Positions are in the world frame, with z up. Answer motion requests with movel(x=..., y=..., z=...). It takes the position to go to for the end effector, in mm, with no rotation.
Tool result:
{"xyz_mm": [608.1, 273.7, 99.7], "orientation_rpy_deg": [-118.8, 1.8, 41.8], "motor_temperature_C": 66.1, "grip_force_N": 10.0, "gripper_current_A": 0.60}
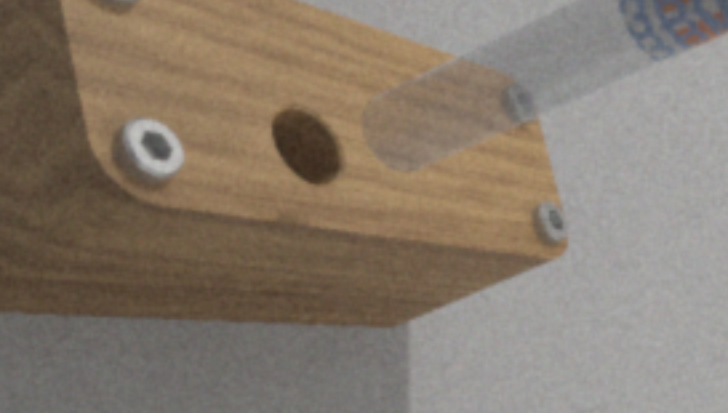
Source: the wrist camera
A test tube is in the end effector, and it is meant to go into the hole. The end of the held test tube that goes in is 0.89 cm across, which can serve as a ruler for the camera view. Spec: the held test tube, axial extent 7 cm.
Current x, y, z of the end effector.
[608.1, 273.7, 99.7]
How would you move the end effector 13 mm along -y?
movel(x=608.1, y=260.7, z=99.7)
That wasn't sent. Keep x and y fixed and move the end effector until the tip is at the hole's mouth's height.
movel(x=608.1, y=273.7, z=86.5)
